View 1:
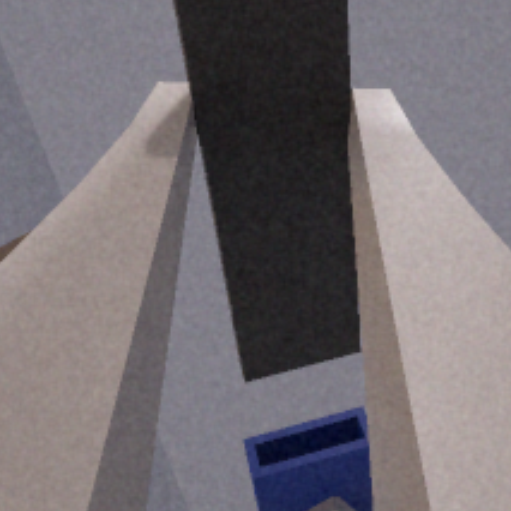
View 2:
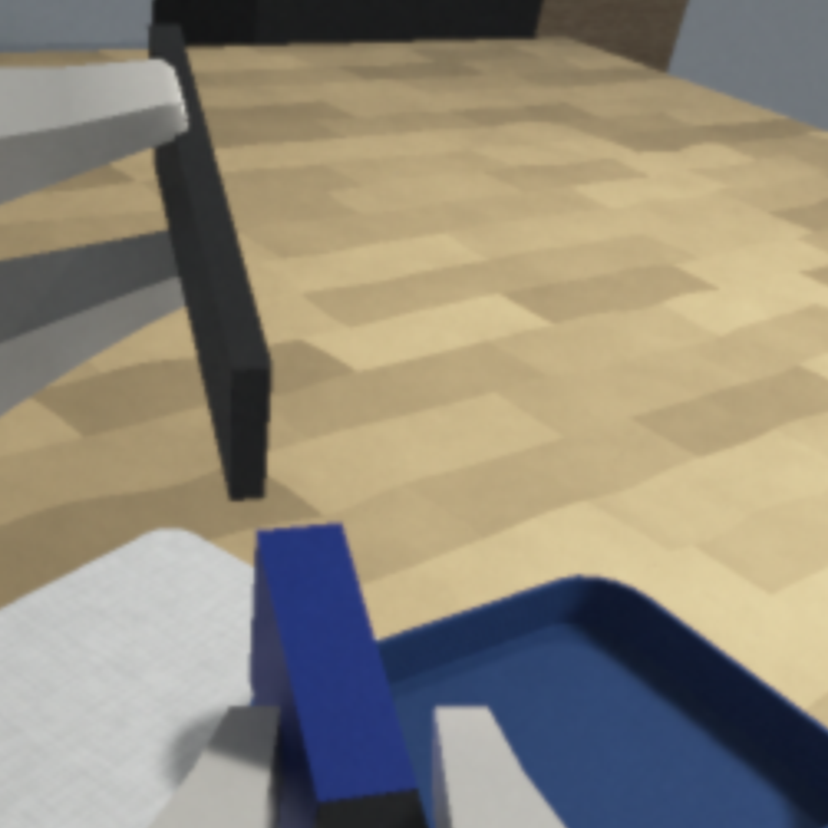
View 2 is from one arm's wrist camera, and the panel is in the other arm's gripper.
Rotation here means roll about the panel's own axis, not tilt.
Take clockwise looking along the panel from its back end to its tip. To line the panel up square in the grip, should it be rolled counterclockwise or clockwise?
clockwise
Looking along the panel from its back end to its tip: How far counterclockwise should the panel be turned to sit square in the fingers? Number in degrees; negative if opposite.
-15.5
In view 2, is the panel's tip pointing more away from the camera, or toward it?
toward
